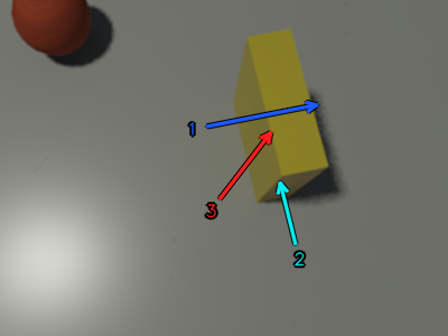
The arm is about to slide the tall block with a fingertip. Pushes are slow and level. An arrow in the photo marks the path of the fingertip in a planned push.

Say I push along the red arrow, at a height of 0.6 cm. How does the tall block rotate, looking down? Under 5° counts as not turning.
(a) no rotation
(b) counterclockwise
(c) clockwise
b
